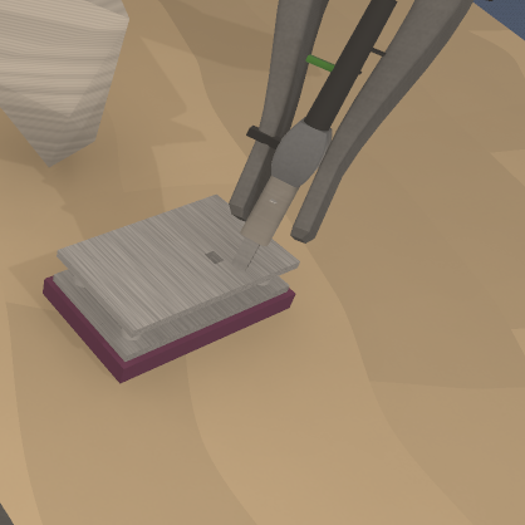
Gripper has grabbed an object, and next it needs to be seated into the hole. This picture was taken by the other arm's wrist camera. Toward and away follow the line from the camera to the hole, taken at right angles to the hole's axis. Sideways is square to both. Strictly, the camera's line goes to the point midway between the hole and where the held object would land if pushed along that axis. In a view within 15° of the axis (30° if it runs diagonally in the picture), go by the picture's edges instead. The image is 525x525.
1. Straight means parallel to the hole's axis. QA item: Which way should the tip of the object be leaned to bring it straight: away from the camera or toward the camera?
The tip should be leaned 13° away from the camera.
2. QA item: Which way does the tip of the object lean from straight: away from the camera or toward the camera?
The tip leans 13° toward the camera.
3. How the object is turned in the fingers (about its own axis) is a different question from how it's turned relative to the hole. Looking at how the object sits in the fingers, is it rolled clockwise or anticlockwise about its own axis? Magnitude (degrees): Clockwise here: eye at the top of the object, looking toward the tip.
Can't tell exactly from this view: somewhere between 3° clockwise and 30° anticlockwise. A closer look or another angle would help.
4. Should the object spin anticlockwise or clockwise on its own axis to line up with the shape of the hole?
Clockwise
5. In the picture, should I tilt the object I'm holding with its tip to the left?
No
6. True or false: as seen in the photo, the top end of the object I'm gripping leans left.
False
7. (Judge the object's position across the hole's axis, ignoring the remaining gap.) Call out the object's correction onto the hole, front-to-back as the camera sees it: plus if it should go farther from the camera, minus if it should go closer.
+3 mm
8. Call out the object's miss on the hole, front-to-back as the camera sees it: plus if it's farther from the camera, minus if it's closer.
-3 mm
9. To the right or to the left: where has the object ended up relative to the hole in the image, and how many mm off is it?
To the right, 6 mm
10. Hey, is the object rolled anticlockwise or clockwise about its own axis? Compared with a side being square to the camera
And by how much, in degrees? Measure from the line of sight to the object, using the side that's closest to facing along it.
Unclear from this view: probably between 29° clockwise and 3° anticlockwise. I'd look again from closer, or from another side.
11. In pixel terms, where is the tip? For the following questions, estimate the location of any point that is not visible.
(239, 265)
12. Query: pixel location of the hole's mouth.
(214, 257)
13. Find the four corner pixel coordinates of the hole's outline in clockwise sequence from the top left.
(204, 254), (213, 250), (224, 260), (215, 264)
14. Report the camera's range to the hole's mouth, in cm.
21.0 cm
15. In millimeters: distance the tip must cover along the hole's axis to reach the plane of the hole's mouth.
2 mm
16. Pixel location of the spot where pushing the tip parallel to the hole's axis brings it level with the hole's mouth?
(237, 271)
